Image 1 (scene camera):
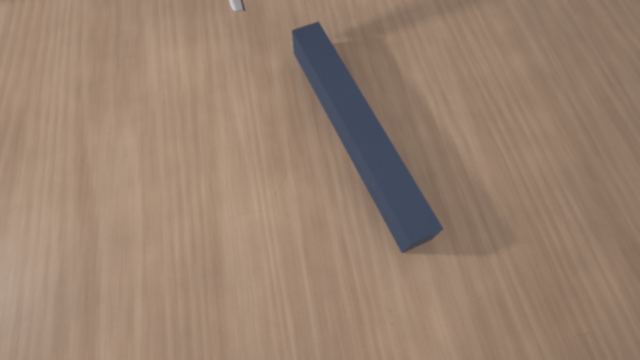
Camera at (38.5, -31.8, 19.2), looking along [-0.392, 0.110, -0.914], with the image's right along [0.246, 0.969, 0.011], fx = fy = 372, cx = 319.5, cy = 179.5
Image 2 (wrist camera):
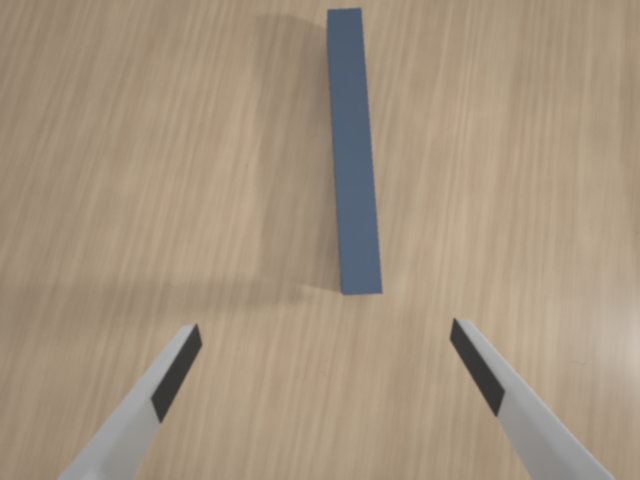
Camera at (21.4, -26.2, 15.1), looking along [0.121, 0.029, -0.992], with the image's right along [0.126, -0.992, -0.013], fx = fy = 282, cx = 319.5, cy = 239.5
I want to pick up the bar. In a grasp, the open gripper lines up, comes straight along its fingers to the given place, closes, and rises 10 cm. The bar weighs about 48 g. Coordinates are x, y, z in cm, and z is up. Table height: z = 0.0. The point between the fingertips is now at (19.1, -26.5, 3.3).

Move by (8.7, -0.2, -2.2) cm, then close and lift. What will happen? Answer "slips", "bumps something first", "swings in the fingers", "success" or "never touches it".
success
